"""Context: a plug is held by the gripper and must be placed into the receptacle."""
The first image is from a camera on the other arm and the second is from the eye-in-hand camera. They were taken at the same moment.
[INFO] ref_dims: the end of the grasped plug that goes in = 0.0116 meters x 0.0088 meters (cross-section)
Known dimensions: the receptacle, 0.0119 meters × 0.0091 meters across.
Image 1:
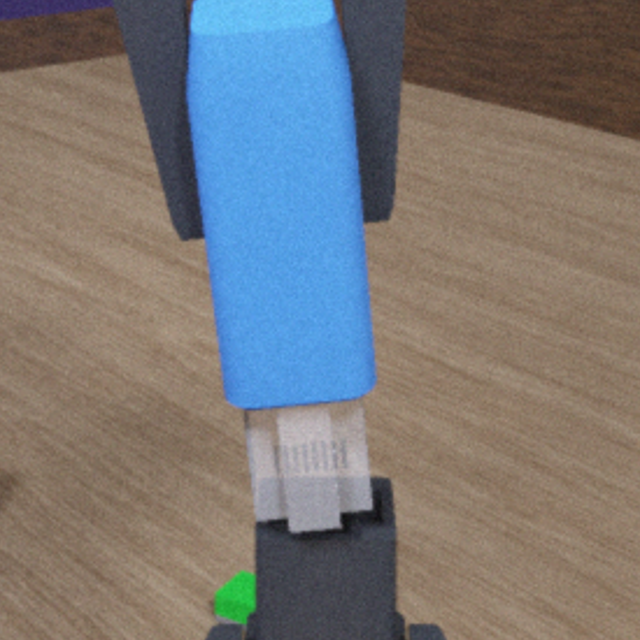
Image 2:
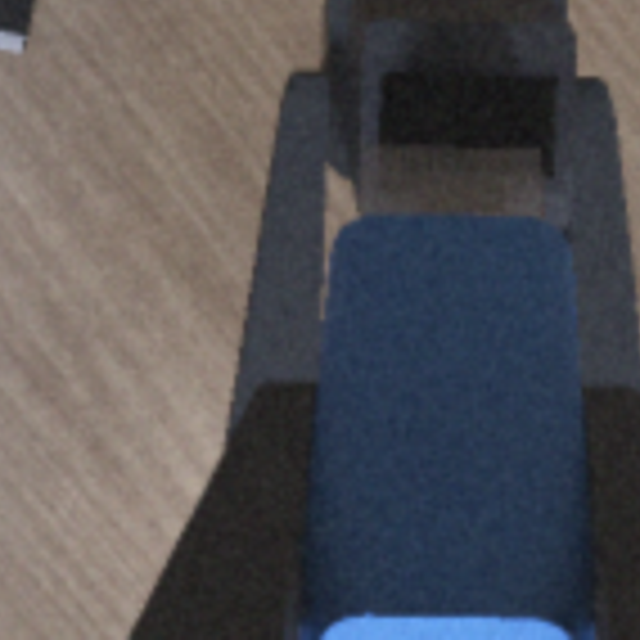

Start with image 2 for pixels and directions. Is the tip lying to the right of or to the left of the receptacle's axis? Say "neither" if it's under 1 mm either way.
Left
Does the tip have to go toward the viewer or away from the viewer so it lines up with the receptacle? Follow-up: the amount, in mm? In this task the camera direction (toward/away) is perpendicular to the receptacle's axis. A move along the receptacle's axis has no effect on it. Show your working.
Image 2: tip at [451, 192], receptacle at [467, 125]
Image 1: tip at [313, 495], receptacle at [325, 507]
Let g be the gap along the axis, d the offset away from image 2's camera, and s the offset to the right in image 2
s ≈ -2.4 mm
In image 2 it looks 3.6 mm out along the axis: 0.27 g + 0.96 d + 0.02 s = 3.6
In image 1 it looks 1.1 mm out along the axis: 0.89 g - 0.42 d + 0.16 s = 1.1
Solving: g = 3.1 mm, d = 2.9 mm
Answer: Toward, 2.9 mm
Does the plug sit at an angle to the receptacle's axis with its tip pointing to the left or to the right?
Right
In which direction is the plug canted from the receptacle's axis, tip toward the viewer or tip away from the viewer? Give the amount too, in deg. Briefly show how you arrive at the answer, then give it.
Tip at [451, 192]
30 mm back along its center line: [448, 453]
If it were straight, that would be at [500, 349]
The difference has a component of 84.5 px away from the viewer
At about 18.15 px/mm, that's 84.5 / 18.15 = 4.7 mm
Its tail end leans asin(4.7 / 30) = 9° that way, so its tip points toward the viewer
Answer: Toward, 9°
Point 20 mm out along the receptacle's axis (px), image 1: [325, 322]
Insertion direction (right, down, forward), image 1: [0.00, 0.99, 0.13]
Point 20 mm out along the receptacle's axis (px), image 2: [499, 213]
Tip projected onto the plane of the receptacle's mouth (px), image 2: [447, 179]
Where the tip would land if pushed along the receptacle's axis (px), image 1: [313, 524]
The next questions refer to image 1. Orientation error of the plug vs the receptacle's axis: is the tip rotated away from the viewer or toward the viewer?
Away
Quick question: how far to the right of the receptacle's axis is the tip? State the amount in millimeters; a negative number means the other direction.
-1.2
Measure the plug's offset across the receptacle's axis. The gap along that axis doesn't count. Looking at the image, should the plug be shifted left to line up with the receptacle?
No
